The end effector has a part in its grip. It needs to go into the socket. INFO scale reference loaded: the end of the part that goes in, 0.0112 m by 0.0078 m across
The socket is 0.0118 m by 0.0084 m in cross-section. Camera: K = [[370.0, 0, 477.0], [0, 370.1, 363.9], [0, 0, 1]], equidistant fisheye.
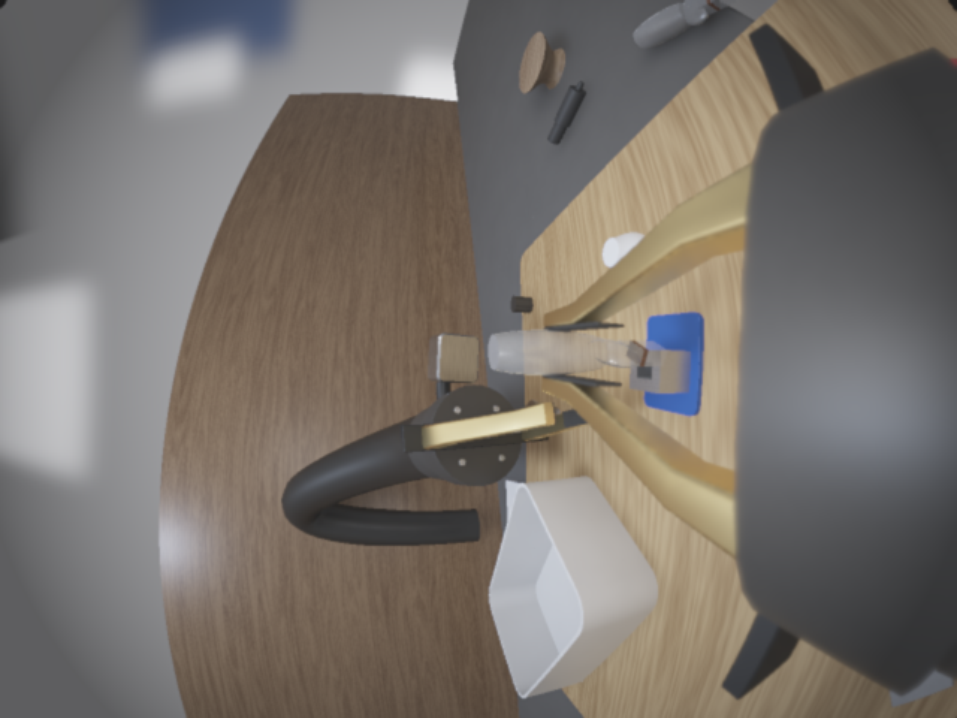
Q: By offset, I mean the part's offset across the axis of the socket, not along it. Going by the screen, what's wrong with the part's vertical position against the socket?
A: It's high
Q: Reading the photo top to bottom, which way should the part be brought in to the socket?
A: Toward the bottom
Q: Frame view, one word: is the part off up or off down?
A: up
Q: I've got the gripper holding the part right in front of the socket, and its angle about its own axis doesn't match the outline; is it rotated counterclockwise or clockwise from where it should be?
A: It's rotated 22° clockwise from where it should be.
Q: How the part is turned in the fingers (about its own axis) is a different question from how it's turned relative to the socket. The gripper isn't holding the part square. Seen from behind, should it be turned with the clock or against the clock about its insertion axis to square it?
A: It should be turned against the clock.
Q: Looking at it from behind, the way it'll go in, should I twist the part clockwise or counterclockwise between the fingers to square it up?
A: counterclockwise
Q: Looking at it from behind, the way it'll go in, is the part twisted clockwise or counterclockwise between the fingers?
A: clockwise
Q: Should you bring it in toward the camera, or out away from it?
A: Out away from it
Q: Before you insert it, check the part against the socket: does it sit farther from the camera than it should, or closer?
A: Closer
